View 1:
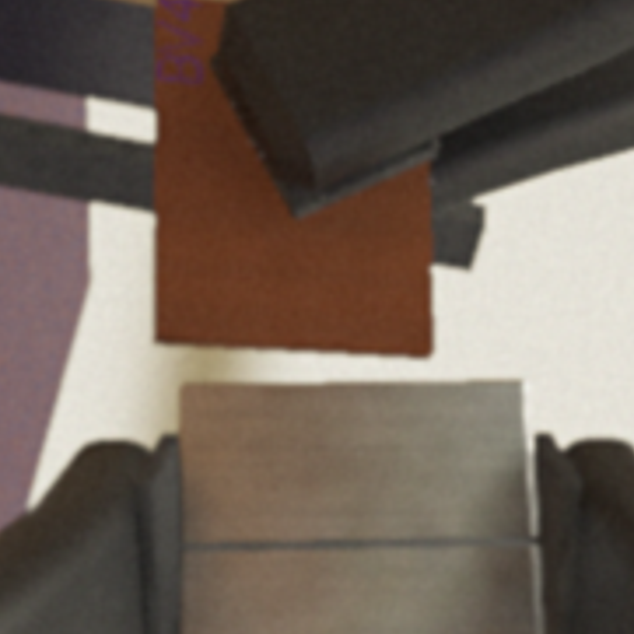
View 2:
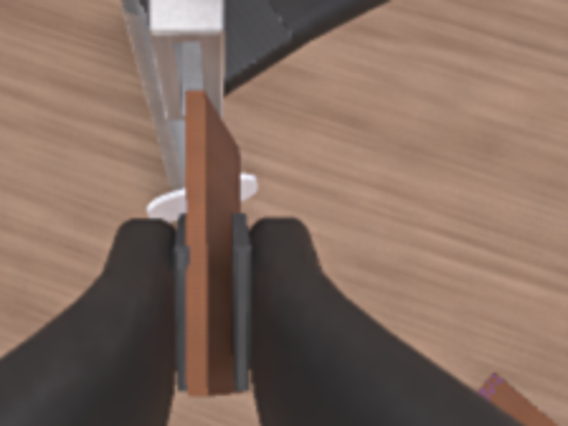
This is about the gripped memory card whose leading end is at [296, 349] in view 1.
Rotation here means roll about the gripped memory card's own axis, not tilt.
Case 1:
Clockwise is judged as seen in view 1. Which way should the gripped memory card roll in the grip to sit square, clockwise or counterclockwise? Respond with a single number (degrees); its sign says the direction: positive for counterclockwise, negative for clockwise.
10
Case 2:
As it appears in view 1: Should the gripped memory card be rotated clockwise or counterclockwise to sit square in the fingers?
Counterclockwise
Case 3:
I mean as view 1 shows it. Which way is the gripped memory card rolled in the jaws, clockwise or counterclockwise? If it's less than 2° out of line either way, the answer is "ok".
Clockwise
